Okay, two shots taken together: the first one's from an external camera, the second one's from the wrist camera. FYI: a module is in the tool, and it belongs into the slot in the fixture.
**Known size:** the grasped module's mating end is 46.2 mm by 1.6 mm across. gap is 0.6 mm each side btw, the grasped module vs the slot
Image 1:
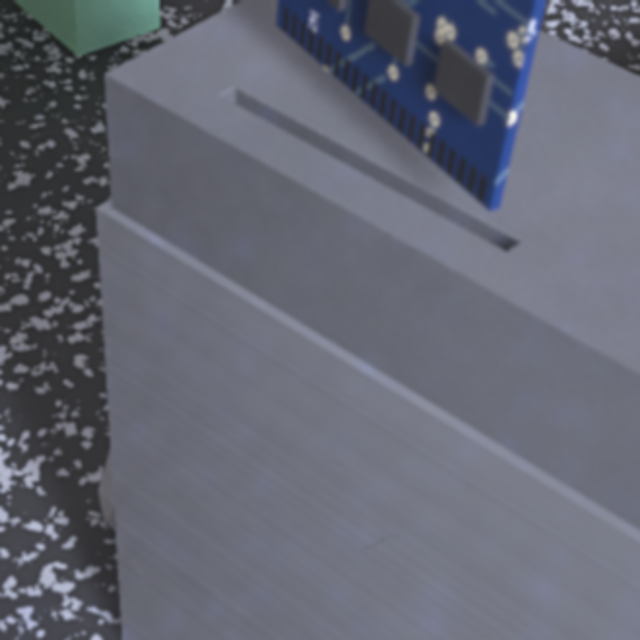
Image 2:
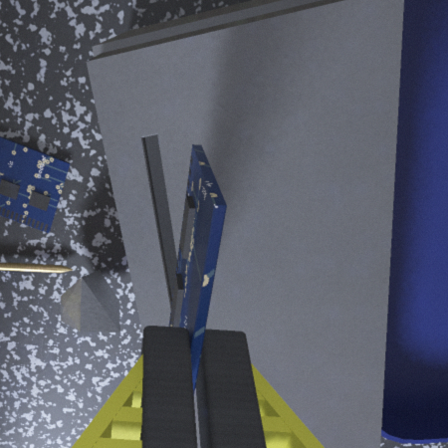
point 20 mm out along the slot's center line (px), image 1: (375, 24)
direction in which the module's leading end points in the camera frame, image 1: [-0.10, 0.71, 0.70]
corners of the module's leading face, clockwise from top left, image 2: (192, 146), (201, 147), (171, 361), (164, 361)
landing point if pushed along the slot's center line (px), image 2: (180, 253)
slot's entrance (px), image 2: (169, 253)
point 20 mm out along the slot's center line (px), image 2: (168, 297)
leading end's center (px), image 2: (180, 266)
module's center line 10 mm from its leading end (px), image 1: (391, 41)
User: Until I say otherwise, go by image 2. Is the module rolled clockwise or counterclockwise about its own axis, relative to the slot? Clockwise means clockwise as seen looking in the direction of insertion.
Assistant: clockwise
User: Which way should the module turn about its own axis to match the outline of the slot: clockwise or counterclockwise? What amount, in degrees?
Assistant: 15 degrees counterclockwise
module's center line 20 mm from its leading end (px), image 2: (188, 316)
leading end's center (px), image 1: (380, 112)
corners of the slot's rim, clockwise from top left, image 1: (221, 94), (235, 86), (520, 240), (507, 250)
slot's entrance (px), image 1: (364, 164)
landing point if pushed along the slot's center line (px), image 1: (376, 157)
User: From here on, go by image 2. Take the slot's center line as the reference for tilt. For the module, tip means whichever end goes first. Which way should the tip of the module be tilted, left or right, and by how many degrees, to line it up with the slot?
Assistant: Right, 3 degrees
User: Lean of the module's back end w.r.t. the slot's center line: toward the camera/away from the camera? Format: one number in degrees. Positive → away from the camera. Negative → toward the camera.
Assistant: 1
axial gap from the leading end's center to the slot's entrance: 6.8 mm
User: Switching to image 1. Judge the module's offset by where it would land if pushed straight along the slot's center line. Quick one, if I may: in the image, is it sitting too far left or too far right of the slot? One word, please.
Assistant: right
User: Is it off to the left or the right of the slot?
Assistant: right
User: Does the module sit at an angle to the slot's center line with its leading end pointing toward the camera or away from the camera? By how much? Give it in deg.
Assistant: 1 degree toward
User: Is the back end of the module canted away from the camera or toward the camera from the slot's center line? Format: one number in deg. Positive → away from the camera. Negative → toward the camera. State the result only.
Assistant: 1
